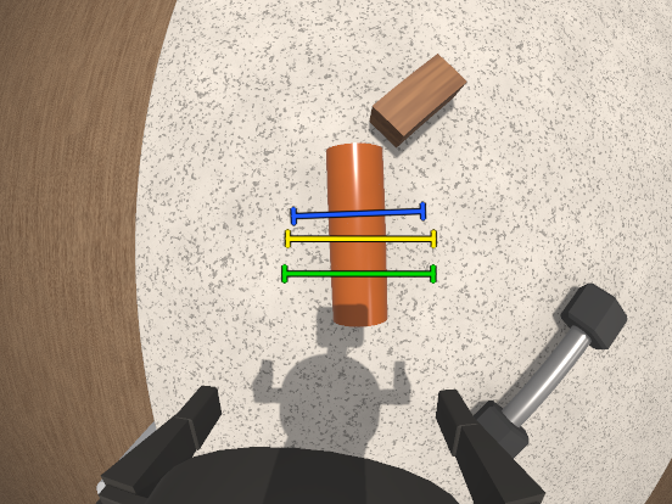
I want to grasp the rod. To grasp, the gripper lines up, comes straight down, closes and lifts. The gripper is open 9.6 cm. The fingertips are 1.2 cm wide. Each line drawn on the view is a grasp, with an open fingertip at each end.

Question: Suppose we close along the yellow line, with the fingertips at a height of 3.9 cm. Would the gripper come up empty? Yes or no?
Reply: Yes
